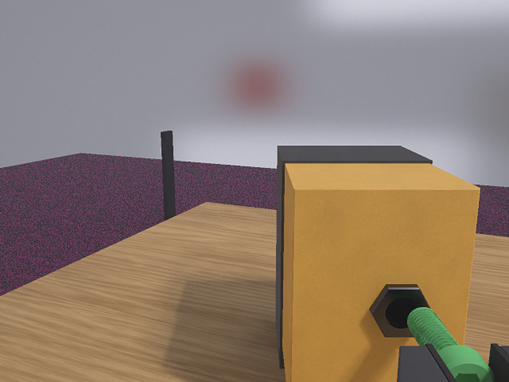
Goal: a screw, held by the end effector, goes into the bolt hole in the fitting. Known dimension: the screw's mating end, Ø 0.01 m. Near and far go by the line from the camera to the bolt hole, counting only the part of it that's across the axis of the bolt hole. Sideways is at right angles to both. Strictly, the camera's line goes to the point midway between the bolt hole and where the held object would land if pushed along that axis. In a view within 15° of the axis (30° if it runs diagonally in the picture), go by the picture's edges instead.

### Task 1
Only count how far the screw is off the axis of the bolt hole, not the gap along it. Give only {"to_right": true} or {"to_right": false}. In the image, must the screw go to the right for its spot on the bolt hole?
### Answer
{"to_right": false}

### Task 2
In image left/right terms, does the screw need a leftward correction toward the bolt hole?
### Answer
Yes
